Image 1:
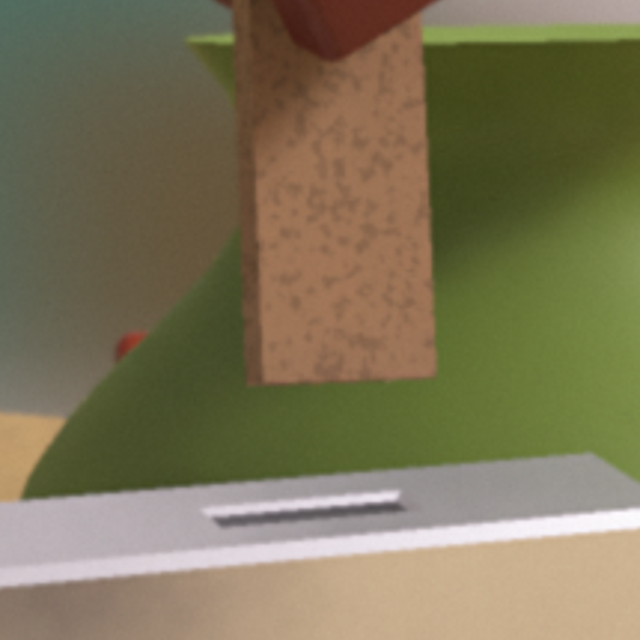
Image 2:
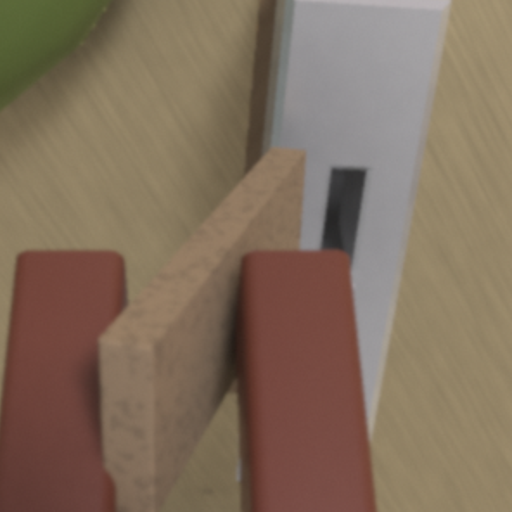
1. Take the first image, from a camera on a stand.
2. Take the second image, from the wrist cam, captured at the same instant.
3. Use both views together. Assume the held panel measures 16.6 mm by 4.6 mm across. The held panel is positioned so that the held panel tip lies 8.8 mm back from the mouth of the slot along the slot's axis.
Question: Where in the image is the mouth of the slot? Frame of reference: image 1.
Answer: (312, 509)

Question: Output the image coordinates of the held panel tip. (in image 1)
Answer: (341, 382)

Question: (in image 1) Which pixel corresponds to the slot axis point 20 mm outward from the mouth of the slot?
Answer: (315, 282)

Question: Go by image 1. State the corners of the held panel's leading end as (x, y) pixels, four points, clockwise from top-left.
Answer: (245, 386), (263, 385), (436, 378), (416, 379)

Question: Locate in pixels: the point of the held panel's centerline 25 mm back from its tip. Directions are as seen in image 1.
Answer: (330, 104)

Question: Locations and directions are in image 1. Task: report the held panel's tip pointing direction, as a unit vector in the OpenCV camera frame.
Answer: [0.05, 0.99, -0.09]

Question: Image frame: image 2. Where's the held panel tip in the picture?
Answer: (286, 208)

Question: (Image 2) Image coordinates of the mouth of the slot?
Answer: (341, 227)

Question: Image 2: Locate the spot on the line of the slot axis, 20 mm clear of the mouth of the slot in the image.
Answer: (353, 286)

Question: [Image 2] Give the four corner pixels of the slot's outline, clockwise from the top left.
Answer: (331, 169), (367, 171), (350, 281), (316, 279)

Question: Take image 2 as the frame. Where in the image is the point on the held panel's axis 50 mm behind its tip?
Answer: (167, 376)

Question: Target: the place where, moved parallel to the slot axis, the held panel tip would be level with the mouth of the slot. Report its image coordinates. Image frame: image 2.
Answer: (284, 186)

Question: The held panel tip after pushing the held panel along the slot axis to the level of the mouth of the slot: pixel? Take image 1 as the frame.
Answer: (340, 478)

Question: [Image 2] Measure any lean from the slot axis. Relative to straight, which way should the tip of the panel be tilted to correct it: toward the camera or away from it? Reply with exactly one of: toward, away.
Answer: toward

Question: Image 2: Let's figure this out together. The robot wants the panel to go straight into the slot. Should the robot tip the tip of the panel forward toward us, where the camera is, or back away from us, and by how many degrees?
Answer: Forward toward us, 5.1 degrees.

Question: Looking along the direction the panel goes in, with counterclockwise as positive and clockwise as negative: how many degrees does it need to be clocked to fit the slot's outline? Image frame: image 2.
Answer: -3.1°

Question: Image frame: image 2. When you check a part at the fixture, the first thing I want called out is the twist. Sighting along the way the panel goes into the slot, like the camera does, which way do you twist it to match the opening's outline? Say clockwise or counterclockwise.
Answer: clockwise

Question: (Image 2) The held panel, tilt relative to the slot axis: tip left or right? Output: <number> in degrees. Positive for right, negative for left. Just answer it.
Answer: 13.3

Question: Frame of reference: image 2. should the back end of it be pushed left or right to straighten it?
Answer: right

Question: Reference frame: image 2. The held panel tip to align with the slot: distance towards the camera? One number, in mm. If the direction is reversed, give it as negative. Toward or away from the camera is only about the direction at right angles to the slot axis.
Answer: -7.5

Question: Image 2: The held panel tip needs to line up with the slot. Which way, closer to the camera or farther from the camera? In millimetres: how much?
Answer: Farther, 7.5 mm

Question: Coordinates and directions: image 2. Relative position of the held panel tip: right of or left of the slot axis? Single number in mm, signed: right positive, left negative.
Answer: -7.2

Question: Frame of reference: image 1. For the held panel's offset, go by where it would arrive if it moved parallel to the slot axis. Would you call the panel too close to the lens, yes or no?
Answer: No

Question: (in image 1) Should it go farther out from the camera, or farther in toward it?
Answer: Farther in toward the camera, 10.1 mm.
